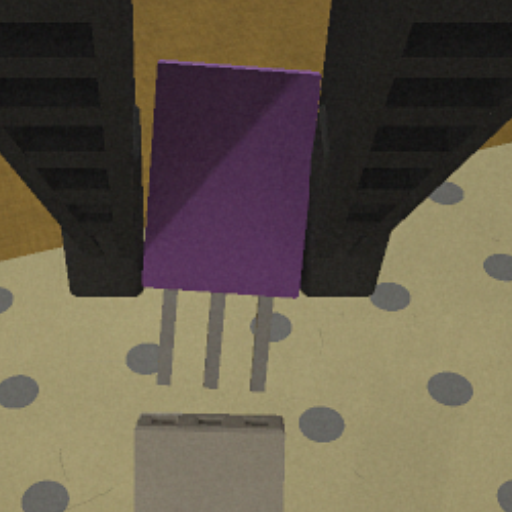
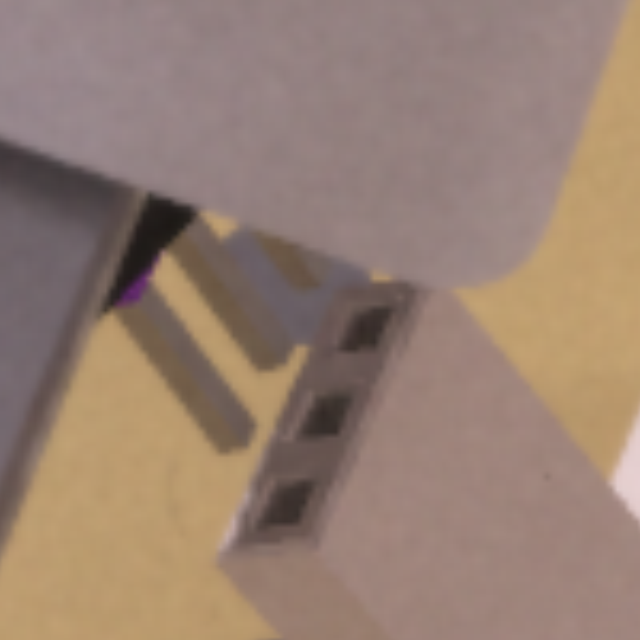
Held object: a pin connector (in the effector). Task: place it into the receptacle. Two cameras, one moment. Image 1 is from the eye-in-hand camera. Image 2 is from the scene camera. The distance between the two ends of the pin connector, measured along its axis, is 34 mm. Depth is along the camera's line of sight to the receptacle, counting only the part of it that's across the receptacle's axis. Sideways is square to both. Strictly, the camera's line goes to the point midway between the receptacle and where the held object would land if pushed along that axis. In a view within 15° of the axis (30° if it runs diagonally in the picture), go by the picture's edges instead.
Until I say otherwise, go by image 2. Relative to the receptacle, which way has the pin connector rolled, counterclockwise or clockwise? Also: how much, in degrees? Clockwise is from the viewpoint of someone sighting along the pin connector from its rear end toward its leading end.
Counterclockwise, 4°

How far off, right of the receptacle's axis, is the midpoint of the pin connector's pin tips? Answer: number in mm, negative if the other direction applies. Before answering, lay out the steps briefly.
Leading end at [276, 358], receptacle at [322, 411]
Gap along the axis ≈ 3.8 mm
Pushed straight in, it lands at [322, 411]
Its miss has a component of 0.3 px left
Scale that way ≈ 22.31 px/mm
Offset = 0.3 / 22.31 = 0.0 mm
=> 0.0

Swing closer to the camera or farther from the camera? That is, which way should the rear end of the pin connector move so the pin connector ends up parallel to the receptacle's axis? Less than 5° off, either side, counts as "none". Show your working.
If it were straight, the pin connector would be seen about 57° from end-on
It's seen about 59° from end-on
Its rear end leans 59 - 57 = 2° farther from the camera, so its leading end points closer to the camera
=> none

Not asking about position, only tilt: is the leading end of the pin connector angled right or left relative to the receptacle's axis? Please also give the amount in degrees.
Left, 3°
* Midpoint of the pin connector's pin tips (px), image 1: [210, 386]
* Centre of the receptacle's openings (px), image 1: [210, 420]
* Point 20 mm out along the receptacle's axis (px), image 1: [211, 237]
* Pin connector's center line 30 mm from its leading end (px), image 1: [234, 103]
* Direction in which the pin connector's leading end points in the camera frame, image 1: [-0.07, 0.98, 0.21]
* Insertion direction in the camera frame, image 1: [0.00, 0.98, 0.20]
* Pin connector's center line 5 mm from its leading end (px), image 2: [219, 279]
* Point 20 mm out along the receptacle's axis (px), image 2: [73, 117]
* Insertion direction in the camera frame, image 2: [0.55, 0.59, 0.58]
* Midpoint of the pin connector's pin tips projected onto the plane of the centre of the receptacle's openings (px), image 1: [210, 420]
